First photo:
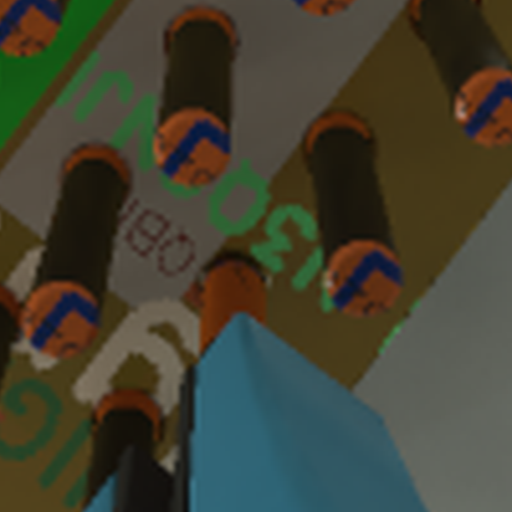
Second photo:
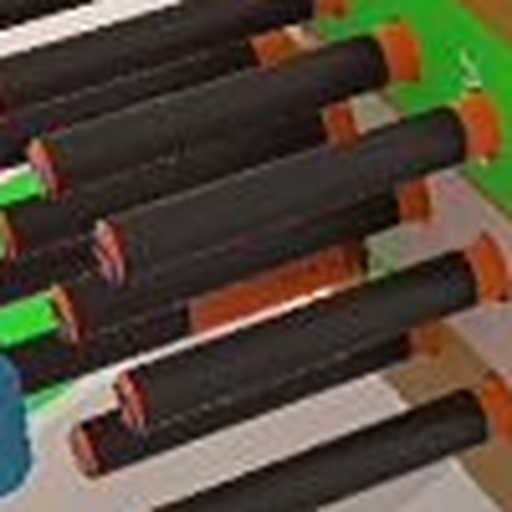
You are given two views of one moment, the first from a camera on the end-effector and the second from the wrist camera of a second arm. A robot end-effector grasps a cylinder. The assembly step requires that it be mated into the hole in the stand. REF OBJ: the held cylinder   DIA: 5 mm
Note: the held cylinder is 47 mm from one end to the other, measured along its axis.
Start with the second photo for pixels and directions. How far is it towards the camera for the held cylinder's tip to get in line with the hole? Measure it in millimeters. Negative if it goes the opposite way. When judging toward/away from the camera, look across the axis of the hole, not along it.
0.0
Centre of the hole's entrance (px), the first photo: [233, 285]
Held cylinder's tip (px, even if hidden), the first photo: [233, 289]
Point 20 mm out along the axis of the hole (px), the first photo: [233, 378]
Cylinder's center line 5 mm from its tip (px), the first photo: [233, 311]
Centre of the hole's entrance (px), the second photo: [354, 248]
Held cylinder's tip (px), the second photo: [344, 252]
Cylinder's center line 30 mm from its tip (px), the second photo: [39, 362]
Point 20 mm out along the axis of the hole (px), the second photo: [155, 320]
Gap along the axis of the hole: 1.0 mm
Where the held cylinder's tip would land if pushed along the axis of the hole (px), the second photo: [354, 248]
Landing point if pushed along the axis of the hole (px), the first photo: [233, 285]
